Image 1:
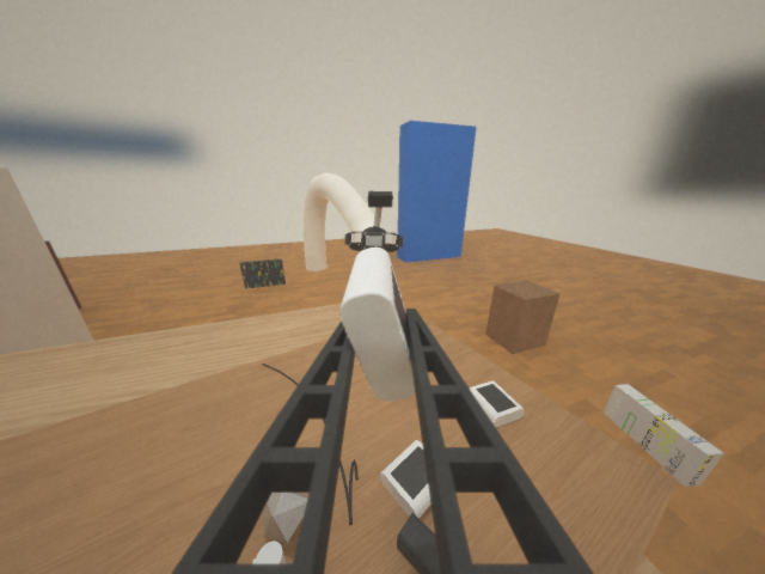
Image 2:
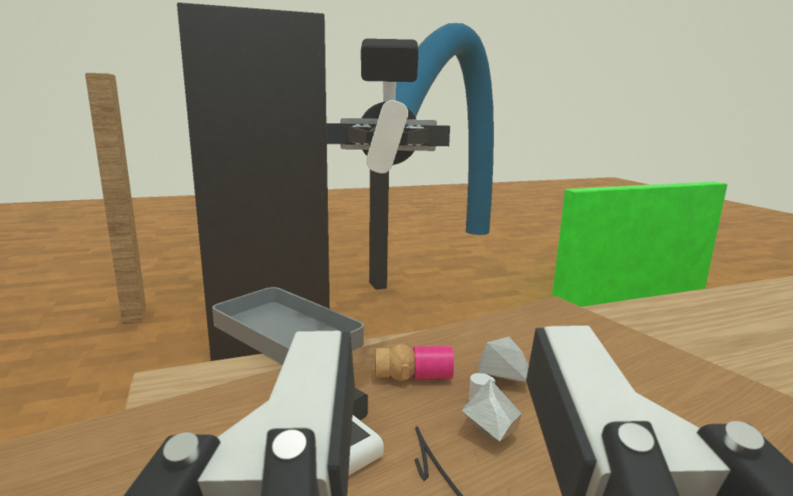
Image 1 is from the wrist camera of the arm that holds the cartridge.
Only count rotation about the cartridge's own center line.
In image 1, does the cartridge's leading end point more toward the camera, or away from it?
away

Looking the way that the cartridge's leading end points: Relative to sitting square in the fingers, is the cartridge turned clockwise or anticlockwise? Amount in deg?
anticlockwise, 17°

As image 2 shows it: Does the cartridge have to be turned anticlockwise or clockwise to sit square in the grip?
anticlockwise
